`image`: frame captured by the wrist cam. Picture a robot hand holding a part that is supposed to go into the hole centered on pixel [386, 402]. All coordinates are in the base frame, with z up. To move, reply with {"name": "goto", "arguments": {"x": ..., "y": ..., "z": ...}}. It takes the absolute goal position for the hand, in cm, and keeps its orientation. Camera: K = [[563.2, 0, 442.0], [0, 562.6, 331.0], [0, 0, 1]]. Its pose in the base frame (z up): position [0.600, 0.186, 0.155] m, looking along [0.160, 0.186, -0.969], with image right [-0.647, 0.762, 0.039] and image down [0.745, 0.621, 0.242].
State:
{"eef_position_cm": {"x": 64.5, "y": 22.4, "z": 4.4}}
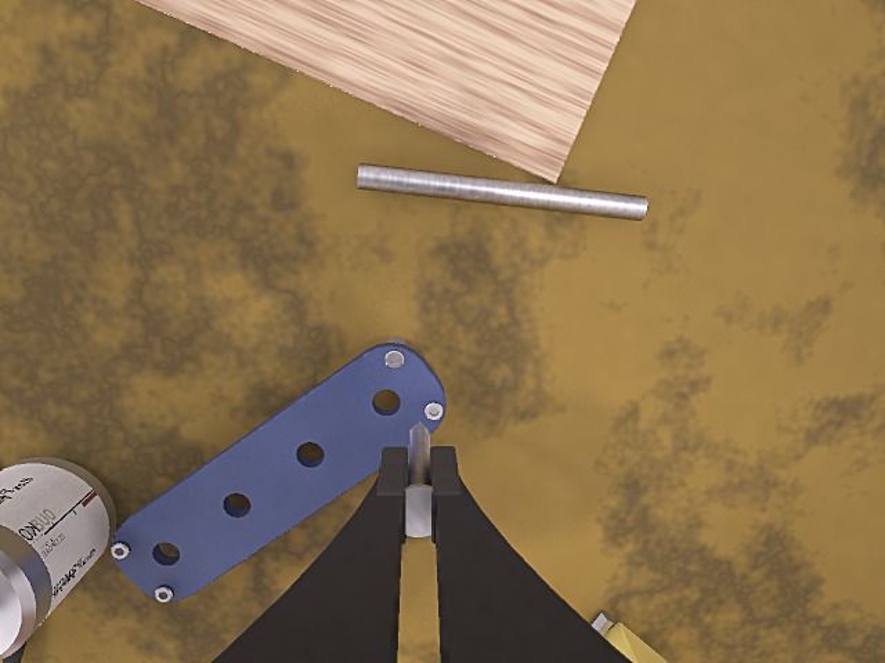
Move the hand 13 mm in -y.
{"name": "goto", "arguments": {"x": 64.5, "y": 21.1, "z": 4.4}}
